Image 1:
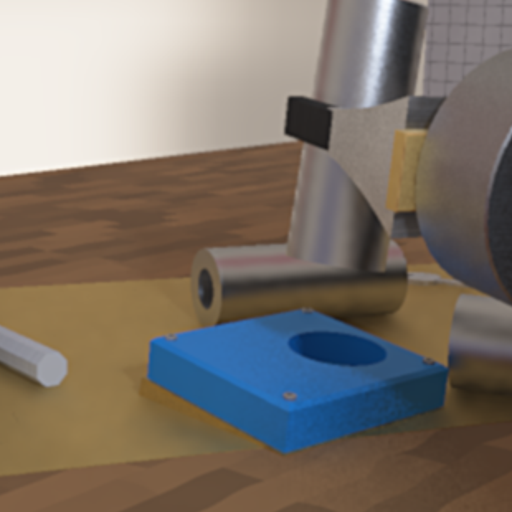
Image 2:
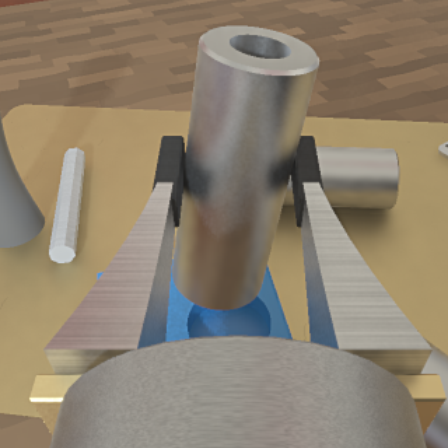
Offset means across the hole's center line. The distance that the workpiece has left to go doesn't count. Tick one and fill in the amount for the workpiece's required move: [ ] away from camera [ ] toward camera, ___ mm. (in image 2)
Toward camera, 1.9 mm
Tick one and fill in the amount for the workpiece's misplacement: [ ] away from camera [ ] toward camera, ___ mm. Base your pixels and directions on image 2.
Away from camera, 1.9 mm
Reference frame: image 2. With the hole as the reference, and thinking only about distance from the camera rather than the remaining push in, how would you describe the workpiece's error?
Further from the camera than the target
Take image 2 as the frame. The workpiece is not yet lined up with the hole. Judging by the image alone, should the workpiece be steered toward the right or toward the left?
Toward the right
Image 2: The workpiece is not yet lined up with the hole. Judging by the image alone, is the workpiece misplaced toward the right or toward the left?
Toward the left
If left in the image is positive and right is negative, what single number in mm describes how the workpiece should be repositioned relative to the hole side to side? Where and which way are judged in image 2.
-4.2 mm
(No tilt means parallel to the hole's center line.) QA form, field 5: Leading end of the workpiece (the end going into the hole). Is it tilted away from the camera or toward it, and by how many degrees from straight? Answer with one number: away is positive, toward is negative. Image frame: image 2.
-8°
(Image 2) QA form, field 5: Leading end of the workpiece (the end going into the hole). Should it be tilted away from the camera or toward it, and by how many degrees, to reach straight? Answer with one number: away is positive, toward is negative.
8°
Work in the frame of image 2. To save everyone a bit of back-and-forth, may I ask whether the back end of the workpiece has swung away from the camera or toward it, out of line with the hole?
Away
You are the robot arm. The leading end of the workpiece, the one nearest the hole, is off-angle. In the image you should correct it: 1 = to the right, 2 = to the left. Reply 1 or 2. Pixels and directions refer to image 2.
1
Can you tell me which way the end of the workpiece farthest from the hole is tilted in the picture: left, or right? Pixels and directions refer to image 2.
Right
